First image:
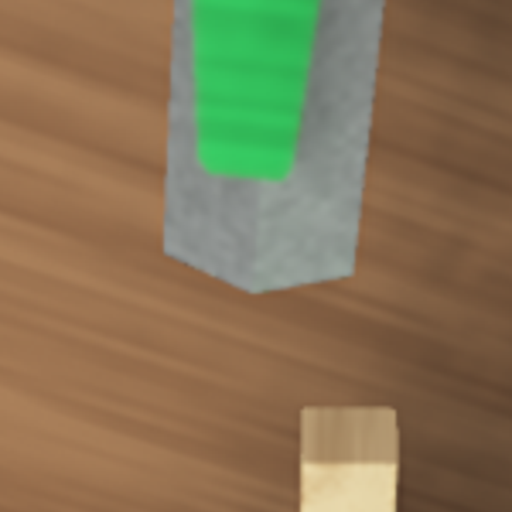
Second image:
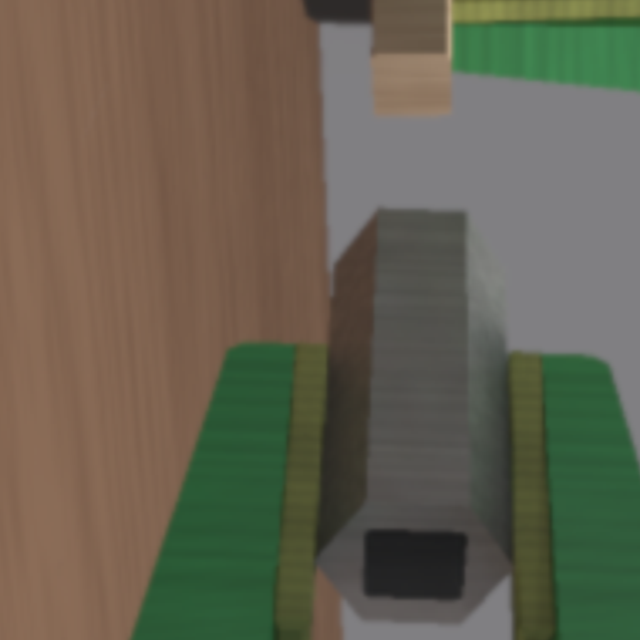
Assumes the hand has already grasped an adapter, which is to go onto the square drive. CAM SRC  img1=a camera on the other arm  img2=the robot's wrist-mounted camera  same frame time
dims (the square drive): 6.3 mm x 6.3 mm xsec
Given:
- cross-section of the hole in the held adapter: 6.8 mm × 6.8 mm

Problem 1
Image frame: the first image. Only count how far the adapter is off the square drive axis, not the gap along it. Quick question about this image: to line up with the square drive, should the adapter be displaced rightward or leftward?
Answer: It should be displaced rightward.

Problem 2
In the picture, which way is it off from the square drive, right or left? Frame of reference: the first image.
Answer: left

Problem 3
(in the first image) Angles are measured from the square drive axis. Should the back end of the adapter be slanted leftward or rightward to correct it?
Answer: It should be slanted leftward.

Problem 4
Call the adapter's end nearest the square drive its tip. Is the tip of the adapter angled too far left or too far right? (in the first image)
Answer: Too far left
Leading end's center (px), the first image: (262, 239)
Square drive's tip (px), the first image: (349, 435)
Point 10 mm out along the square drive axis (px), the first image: (353, 307)
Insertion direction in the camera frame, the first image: [-0.02, 0.76, 0.65]
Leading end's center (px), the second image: (419, 265)
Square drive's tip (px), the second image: (411, 85)
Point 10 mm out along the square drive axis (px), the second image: (410, 166)
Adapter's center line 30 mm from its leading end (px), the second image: (414, 554)
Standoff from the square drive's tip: 15.1 mm
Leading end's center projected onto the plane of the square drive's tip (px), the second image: (419, 140)
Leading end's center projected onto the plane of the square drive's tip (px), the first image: (262, 438)
